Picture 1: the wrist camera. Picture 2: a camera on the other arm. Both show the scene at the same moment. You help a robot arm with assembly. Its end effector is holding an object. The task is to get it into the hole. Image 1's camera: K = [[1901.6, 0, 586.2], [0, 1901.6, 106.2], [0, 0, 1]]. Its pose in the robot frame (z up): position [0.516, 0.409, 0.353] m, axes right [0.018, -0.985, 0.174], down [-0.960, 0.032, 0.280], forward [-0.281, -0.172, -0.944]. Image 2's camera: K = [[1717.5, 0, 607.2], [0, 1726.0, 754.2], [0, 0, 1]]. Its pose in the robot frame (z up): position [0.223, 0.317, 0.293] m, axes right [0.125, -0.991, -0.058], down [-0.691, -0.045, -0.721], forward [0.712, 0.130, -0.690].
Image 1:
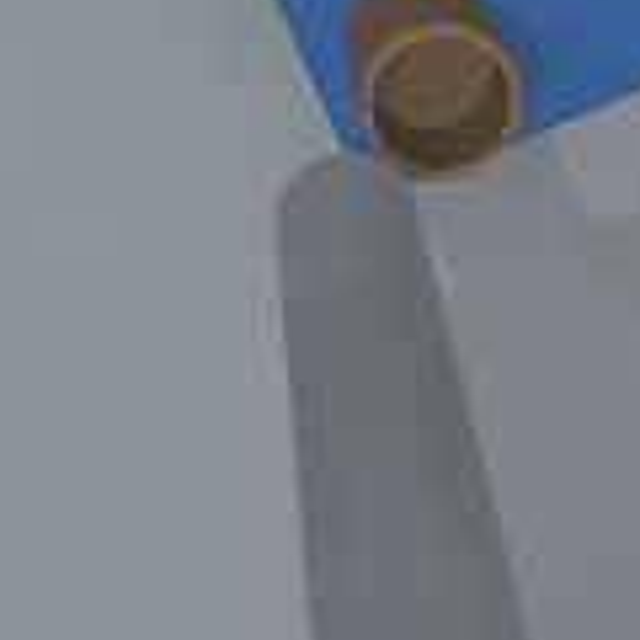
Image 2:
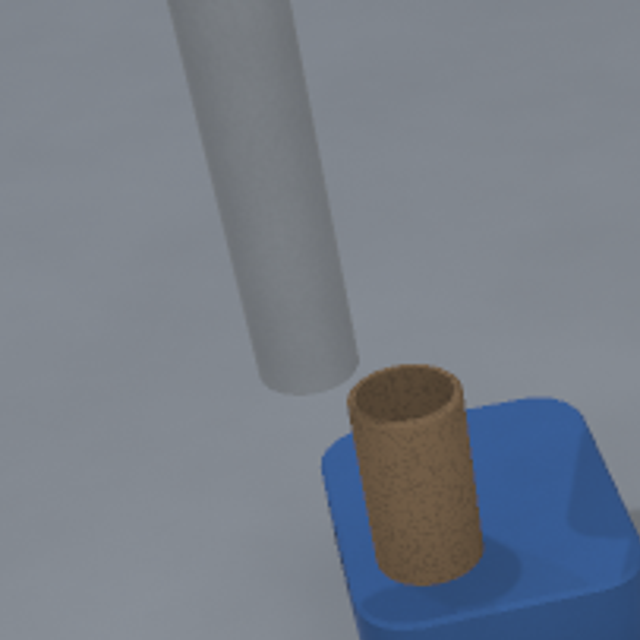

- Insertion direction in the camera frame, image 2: [0.06, 0.72, 0.69]
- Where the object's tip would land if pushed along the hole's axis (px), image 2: (320, 425)
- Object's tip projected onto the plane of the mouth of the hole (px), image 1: (341, 186)
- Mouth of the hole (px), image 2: (404, 393)
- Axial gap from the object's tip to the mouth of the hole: 10.8 mm
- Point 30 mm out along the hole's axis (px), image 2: (376, 217)

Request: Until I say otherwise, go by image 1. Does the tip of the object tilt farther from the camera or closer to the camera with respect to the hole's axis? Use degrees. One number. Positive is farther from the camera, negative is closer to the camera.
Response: -4

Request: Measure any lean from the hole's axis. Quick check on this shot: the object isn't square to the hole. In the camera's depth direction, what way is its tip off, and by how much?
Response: Toward the camera, 4°
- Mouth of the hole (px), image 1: (441, 104)
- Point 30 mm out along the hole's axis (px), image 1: (472, 188)
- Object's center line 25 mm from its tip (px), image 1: (364, 323)
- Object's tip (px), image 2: (308, 364)

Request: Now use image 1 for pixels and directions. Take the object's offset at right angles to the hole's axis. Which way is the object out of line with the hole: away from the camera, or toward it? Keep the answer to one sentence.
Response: It is out of line away from the camera.

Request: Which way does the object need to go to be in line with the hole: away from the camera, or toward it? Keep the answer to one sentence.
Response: It needs to go toward the camera.
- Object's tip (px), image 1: (346, 218)

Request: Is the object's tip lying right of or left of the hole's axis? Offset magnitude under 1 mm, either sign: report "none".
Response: Left

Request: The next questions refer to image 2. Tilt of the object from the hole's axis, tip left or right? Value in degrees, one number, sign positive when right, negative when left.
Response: 1

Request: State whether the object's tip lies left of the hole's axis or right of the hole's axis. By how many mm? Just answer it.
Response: 13.9 mm left
